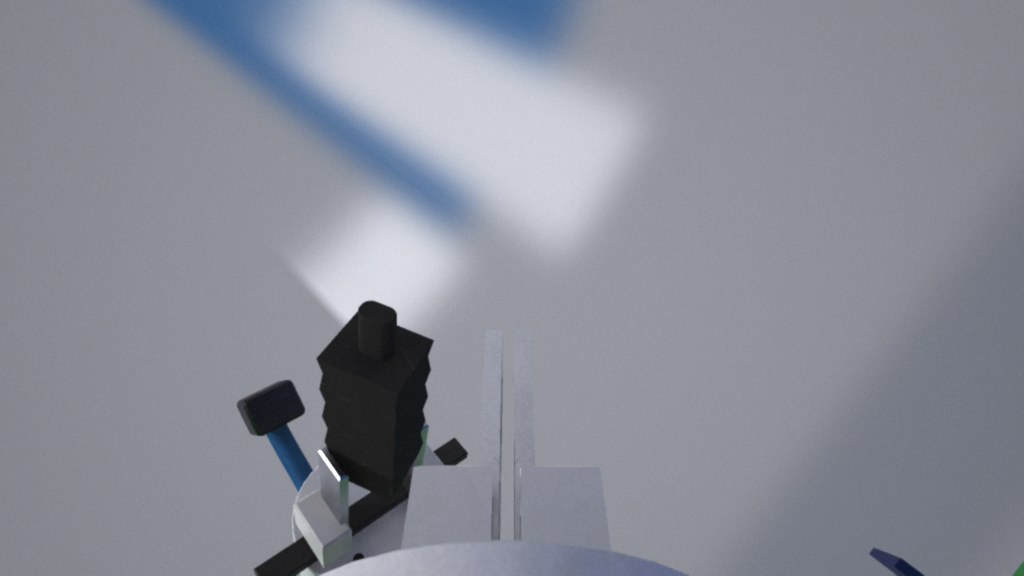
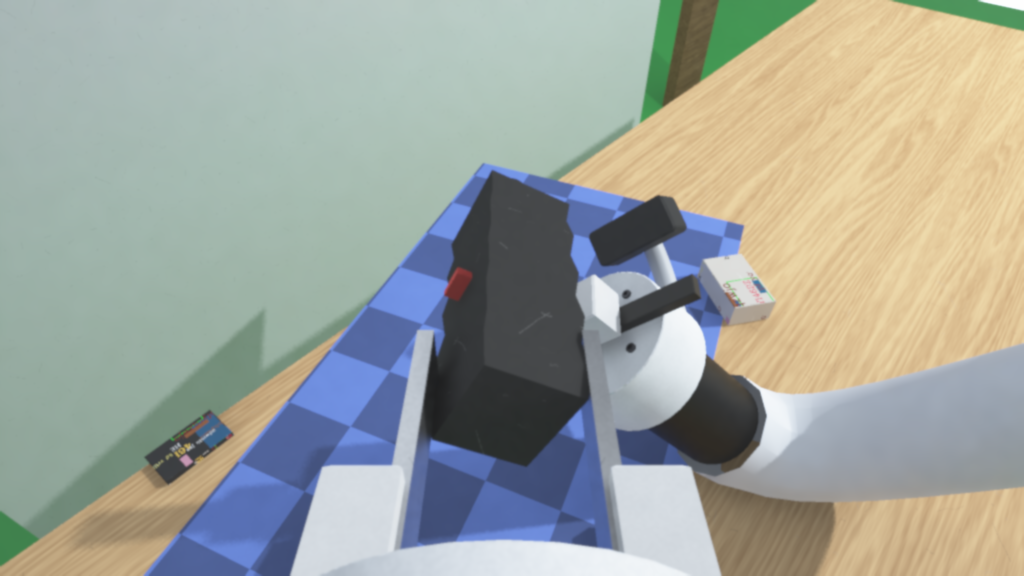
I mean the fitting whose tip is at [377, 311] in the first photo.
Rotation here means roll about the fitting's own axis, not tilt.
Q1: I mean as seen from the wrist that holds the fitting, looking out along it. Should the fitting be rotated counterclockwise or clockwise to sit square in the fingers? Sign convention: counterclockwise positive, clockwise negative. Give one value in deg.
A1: 27
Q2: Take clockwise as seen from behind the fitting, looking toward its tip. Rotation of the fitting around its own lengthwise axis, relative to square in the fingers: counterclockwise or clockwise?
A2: clockwise
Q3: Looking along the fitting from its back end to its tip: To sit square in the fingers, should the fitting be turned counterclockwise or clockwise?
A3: counterclockwise
